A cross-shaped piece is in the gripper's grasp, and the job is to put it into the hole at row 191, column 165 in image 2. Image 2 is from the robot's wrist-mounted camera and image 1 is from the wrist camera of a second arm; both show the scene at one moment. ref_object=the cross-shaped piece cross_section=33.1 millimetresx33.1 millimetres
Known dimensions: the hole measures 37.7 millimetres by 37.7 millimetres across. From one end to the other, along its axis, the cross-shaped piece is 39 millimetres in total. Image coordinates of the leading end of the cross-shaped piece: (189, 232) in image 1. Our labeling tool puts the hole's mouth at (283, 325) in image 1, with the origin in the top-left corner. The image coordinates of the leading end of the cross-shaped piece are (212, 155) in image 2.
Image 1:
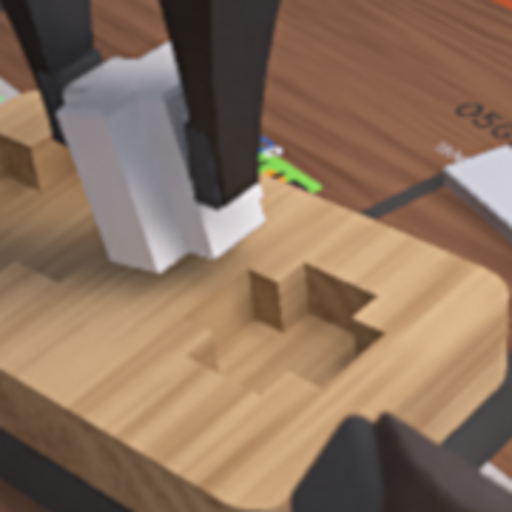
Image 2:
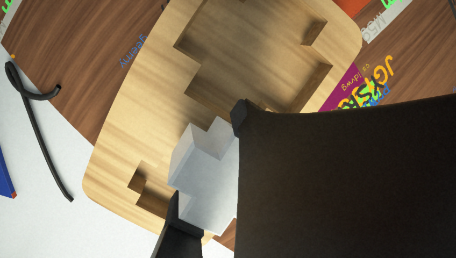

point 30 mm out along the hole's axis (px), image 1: (270, 206)
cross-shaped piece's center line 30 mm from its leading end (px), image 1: (148, 111)
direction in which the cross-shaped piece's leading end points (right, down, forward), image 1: [0.24, 0.74, 0.63]
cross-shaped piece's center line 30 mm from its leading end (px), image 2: (222, 179)
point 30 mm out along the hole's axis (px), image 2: (154, 231)
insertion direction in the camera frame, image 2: [-0.06, -0.36, 0.93]
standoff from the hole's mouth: 5 mm
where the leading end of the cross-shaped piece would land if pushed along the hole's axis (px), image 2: (212, 150)
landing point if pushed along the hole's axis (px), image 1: (191, 249)

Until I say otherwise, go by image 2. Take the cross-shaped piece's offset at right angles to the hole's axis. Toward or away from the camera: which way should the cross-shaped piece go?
Away from the camera

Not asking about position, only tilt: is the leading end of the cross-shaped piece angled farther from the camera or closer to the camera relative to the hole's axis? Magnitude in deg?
farther, 12°

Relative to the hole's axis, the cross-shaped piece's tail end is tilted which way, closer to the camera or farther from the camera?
closer

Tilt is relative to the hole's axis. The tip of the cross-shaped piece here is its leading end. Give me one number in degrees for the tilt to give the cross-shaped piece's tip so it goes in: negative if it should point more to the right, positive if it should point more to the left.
-5°

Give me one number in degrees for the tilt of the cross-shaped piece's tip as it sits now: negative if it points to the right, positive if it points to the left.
+5°

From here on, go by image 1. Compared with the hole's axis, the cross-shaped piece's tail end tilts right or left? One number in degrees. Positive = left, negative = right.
9

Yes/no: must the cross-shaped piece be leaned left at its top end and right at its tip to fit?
no

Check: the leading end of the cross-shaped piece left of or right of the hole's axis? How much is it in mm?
left, 17 mm

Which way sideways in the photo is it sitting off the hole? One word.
left
